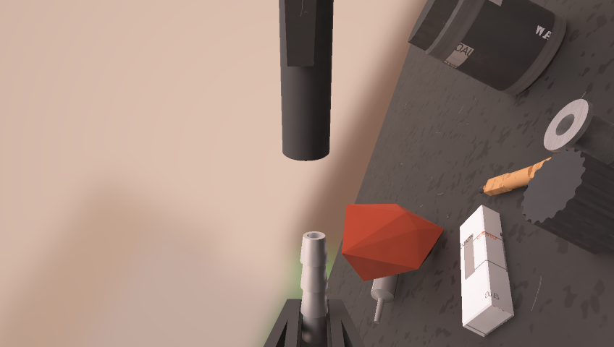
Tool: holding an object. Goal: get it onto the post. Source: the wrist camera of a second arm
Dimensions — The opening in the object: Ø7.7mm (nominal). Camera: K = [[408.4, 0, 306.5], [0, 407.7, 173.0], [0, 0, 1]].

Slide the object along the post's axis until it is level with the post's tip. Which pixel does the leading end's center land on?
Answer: [306, 251]
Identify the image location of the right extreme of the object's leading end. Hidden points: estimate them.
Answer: [329, 152]
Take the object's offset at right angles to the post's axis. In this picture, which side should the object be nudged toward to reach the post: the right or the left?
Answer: It should be nudged toward the right.
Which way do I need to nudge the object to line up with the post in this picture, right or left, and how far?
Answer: Right, 2 mm
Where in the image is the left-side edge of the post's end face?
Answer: [303, 235]
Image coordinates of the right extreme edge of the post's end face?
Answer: [325, 235]
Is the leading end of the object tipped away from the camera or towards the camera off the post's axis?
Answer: away
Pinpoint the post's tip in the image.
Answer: [314, 235]
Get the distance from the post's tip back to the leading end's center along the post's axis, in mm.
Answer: 23
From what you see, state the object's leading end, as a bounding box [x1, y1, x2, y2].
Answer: [282, 144, 329, 161]
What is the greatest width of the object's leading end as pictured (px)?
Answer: 47
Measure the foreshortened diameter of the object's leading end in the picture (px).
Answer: 17
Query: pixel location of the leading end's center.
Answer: [306, 152]
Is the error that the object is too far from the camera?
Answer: No
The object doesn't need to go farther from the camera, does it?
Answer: Yes, it does.
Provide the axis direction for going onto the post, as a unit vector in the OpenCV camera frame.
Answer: [0.01, 0.97, 0.23]
